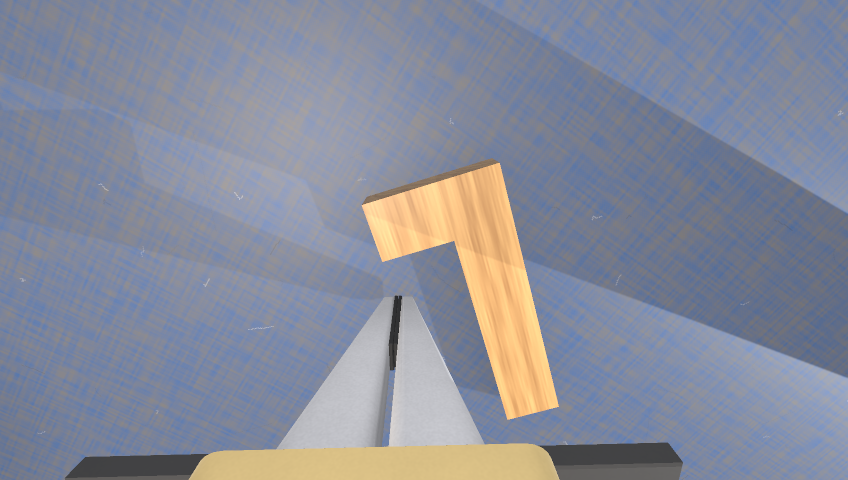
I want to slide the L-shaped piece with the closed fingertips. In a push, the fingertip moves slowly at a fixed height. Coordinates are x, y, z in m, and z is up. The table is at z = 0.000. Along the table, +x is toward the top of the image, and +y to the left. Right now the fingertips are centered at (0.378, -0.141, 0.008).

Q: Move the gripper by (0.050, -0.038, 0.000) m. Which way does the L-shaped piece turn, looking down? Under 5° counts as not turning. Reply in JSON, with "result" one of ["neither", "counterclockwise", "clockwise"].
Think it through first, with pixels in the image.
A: The push goes from (398, 306) to (493, 188).
In the image, it goes mostly up.
The center of mass is at (482, 282).
The push's line passes left of the center of mass.
Pushing up, left of the center of mass, turns it clockwise.
Answer: {"result": "clockwise"}
